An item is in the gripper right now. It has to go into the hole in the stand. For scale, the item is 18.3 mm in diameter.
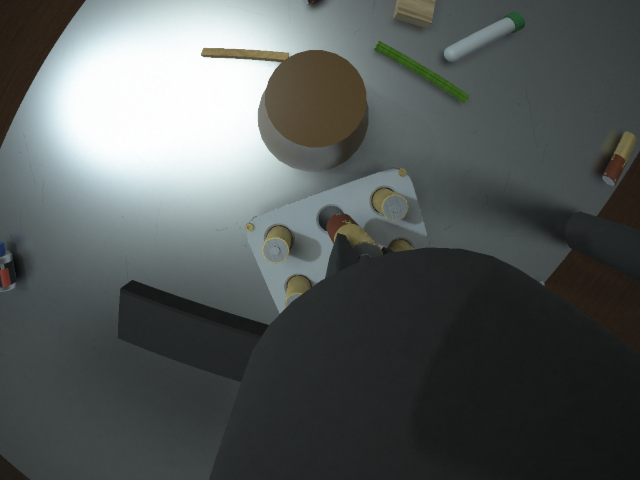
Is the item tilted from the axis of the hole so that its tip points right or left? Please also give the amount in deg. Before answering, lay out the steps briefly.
Tip at (340, 227)
50 mm back along its center line: (357, 250)
If it were straight, that would be at (349, 248)
The difference has a component of 8.1 px right
At about 1.99 px/mm, that's 8.1 / 1.99 = 4.1 mm
Its tail end leans asin(4.1 / 50) = 5° that way, so its tip points left
=> 5° left
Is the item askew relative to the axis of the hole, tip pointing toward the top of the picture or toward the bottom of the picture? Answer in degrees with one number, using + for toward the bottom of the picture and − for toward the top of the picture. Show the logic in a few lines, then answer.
Tip at (340, 227)
50 mm back along its center line: (357, 250)
If it were straight, that would be at (349, 248)
The difference has a component of 2.2 px toward the bottom of the picture
At about 1.94 px/mm, that's 2.2 / 1.94 = 1.1 mm
Its tail end leans asin(1.1 / 50) = 1° that way, so its tip points toward the top of the picture
=> -1
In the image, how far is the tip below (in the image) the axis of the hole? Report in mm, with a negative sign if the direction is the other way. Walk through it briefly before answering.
Tip at (340, 227), hole at (331, 219)
Gap along the axis ≈ 39.4 mm
Pushed straight in, it lands at (335, 216)
Its miss has a component of 3.6 px toward the top of the picture
Scale that way ≈ 1.32 px/mm
Offset = 3.6 / 1.32 = 2.7 mm
=> -2.7
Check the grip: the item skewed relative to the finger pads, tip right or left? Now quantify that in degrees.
7° left
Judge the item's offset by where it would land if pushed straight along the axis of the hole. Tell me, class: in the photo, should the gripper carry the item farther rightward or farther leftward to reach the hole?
It should carry it farther leftward.
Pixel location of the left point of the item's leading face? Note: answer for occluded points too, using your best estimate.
(326, 227)
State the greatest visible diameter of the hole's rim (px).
27
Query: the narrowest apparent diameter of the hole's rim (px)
27
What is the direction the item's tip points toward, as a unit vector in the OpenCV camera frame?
[-0.12, -0.29, 0.95]
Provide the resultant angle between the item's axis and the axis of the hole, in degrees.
5
